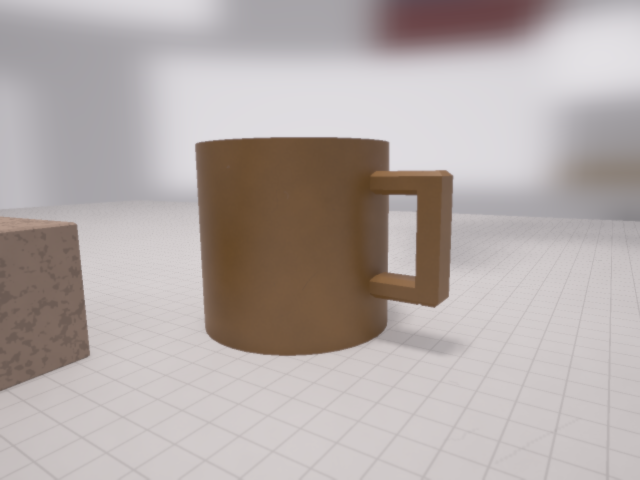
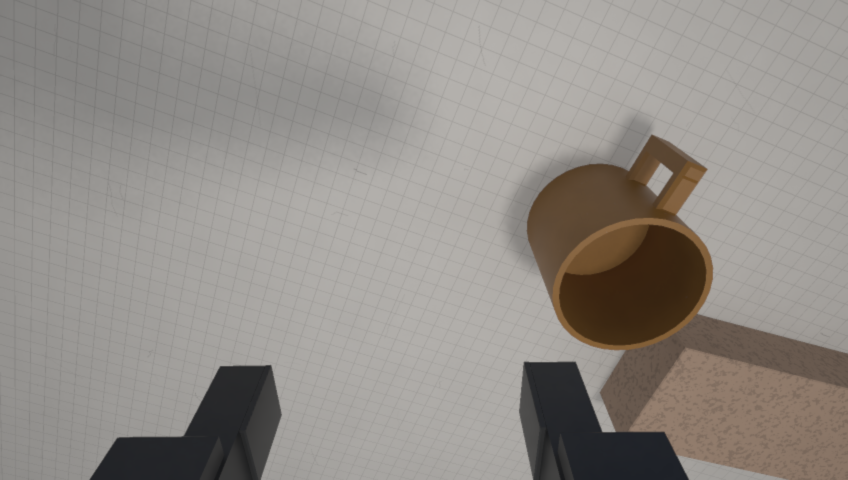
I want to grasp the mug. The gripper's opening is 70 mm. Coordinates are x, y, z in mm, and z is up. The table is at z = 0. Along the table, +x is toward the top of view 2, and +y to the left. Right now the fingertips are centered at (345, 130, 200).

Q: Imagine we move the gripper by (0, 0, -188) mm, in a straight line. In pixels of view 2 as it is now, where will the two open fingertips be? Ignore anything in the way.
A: (356, 166) and (470, 164)

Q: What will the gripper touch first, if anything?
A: Nothing
